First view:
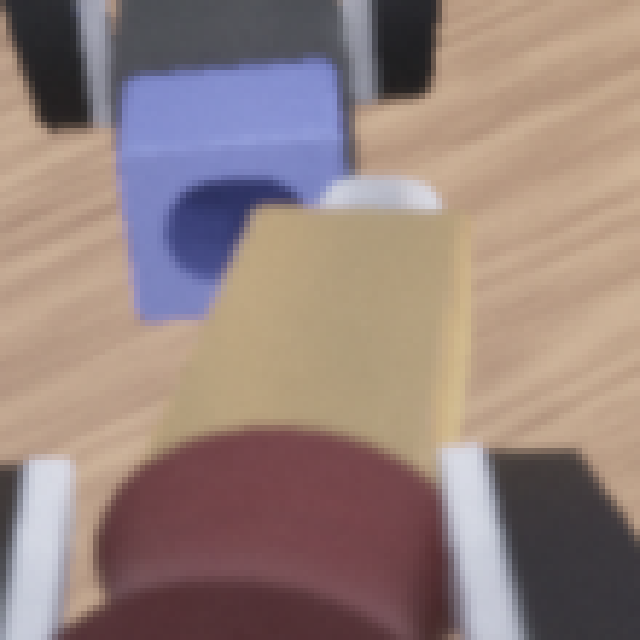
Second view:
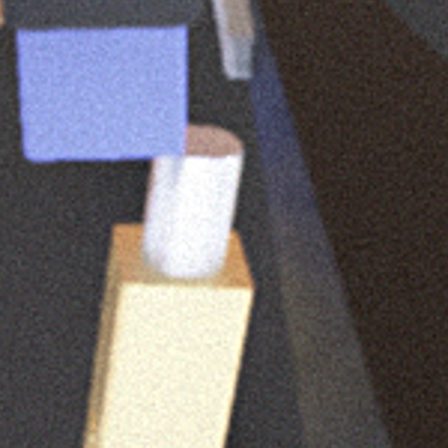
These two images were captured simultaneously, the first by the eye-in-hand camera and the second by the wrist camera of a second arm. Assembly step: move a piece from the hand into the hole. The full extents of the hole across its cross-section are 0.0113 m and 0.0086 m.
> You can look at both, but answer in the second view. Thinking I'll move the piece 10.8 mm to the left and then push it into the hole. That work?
No. Swing the piece's tail end 7° to the right and 7° away from the viewer, pivoting on its leading end. Roll it 4° anticlockwise, as seen from its tail end. Then make that move, and slide it straight in.
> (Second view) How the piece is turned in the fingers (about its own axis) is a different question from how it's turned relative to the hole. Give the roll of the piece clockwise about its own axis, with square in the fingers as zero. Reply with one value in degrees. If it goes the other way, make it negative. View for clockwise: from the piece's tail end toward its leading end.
0
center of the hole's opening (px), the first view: (237,230)
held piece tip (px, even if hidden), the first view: (379,222)
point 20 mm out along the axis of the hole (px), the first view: (239,342)
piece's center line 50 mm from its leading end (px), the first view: (307,480)
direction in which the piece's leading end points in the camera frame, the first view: [0.13, -0.43, 0.89]
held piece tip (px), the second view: (200,142)
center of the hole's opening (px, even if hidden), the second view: (103,119)
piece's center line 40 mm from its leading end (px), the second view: (154,420)
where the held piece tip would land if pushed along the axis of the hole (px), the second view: (200,121)
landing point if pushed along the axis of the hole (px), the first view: (377,208)
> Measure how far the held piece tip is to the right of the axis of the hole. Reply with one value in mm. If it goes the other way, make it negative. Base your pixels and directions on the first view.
10.8
